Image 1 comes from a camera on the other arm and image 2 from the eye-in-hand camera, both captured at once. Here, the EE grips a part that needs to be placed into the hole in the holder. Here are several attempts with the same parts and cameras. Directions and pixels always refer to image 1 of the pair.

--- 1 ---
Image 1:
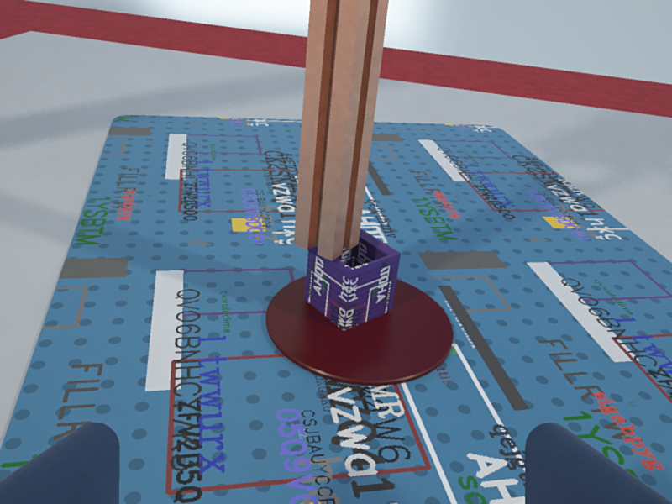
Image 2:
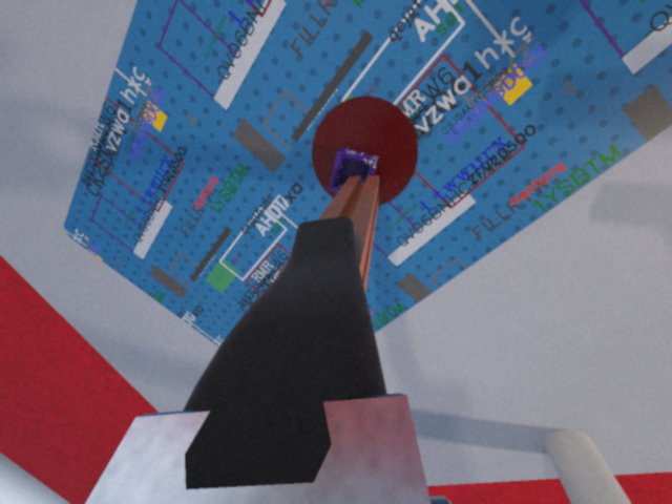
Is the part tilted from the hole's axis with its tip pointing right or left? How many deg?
0°

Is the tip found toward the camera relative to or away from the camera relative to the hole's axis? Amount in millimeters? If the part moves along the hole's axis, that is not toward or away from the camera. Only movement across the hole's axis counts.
2.7 mm toward

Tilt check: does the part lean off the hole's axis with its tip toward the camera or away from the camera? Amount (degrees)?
0°

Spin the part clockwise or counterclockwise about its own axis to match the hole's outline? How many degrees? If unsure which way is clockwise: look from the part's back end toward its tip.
16° clockwise
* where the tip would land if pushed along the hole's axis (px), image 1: (326, 247)
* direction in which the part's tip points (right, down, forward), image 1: [-0.09, 0.87, 0.49]

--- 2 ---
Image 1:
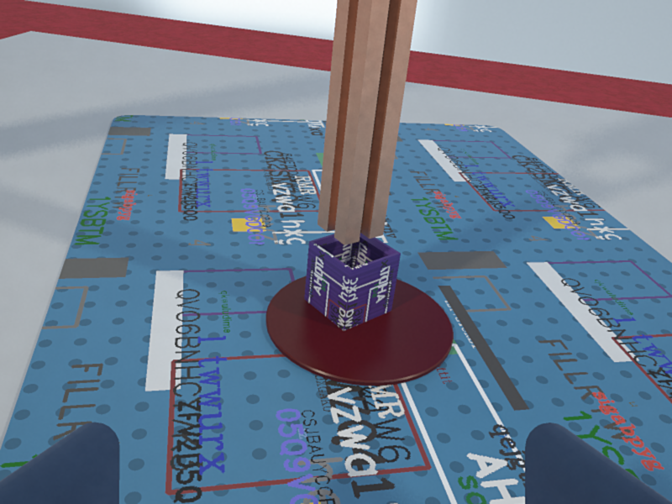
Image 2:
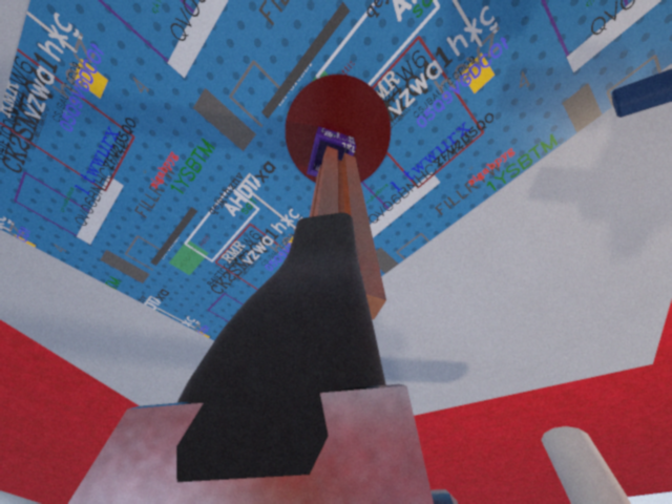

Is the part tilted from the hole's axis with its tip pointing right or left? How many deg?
0°

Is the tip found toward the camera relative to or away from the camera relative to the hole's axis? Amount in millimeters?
2.7 mm toward

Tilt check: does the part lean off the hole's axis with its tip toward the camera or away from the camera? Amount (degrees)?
0°

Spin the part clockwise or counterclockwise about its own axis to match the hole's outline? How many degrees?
4° counterclockwise
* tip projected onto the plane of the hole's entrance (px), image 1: (347, 249)
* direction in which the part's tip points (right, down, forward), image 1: [-0.09, 0.87, 0.49]

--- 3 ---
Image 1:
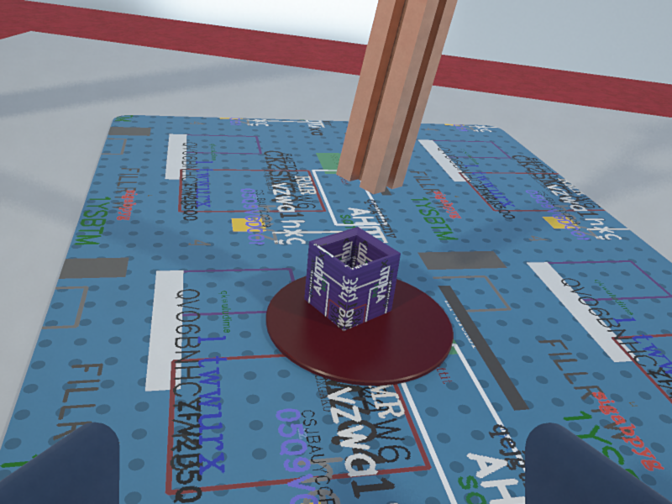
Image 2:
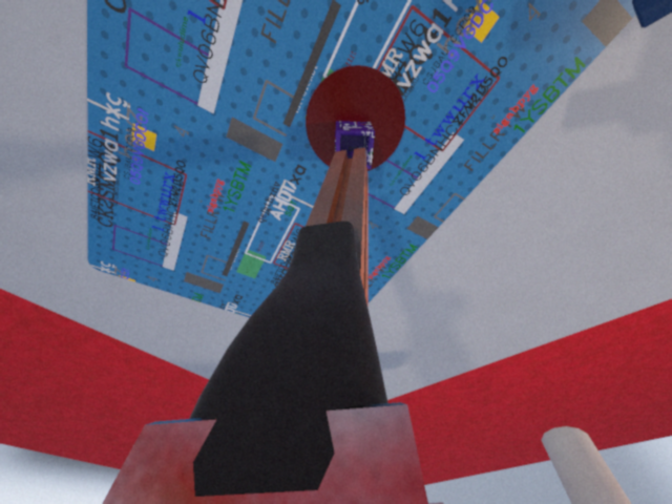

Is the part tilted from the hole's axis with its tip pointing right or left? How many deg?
7° left

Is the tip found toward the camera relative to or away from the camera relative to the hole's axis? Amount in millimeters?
2.2 mm away

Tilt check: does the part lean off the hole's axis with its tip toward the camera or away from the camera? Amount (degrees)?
2° toward

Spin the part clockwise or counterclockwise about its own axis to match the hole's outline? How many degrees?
10° clockwise
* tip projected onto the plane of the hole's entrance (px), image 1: (361, 245)
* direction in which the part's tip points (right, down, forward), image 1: [-0.22, 0.86, 0.47]

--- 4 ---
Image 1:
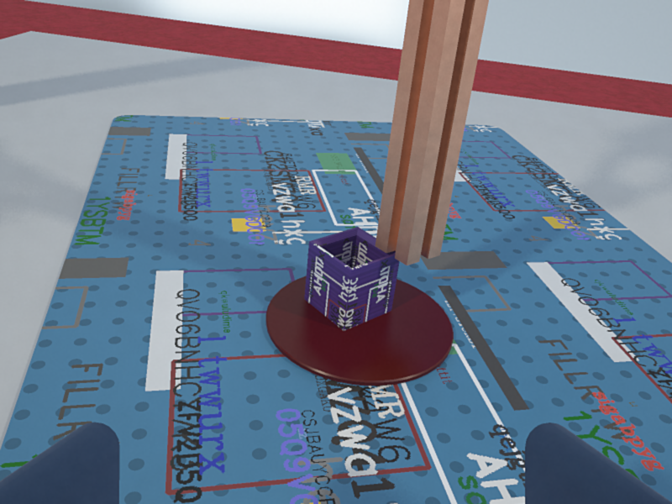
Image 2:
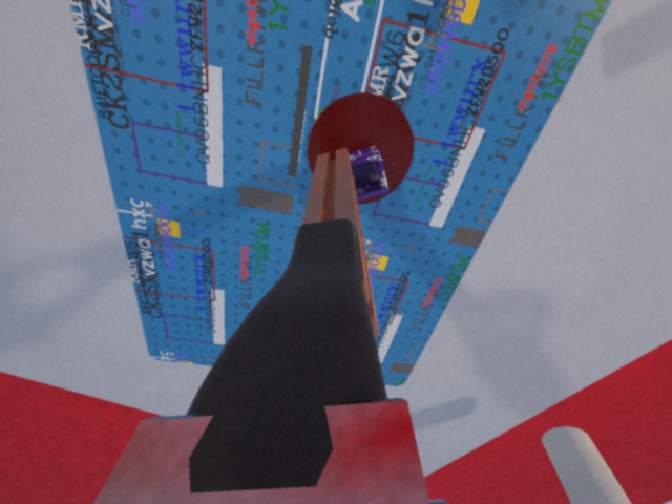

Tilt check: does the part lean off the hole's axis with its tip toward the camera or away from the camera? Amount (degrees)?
2° toward

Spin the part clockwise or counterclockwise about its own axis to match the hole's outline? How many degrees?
2° counterclockwise
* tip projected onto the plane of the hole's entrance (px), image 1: (407, 252)
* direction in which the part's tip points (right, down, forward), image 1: [-0.09, 0.89, 0.45]

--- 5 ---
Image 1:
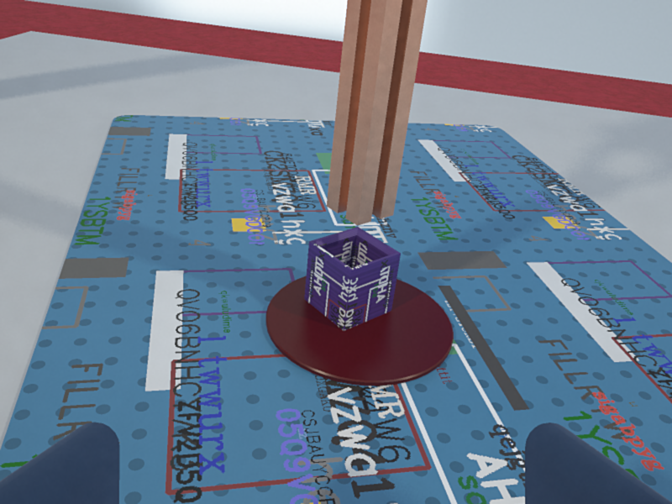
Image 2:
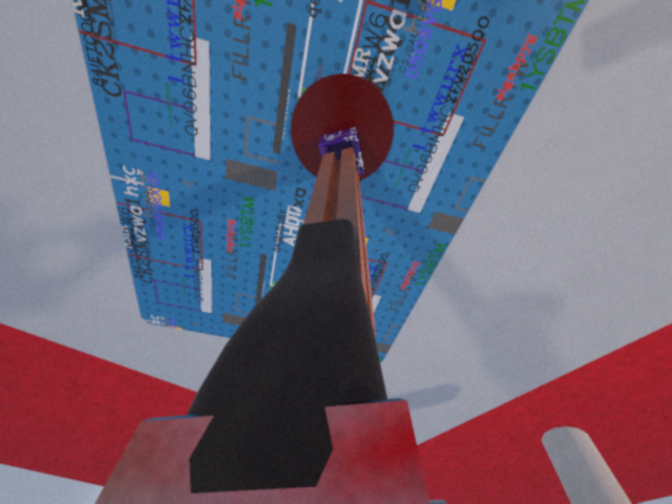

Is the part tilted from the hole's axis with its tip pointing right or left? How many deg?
0°

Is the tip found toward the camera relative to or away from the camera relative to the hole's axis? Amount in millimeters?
0.1 mm toward

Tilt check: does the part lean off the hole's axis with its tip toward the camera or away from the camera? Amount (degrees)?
0°

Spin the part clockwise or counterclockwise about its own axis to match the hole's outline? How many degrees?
0°
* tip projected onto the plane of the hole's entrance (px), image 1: (355, 247)
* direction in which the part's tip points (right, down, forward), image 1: [-0.10, 0.87, 0.49]
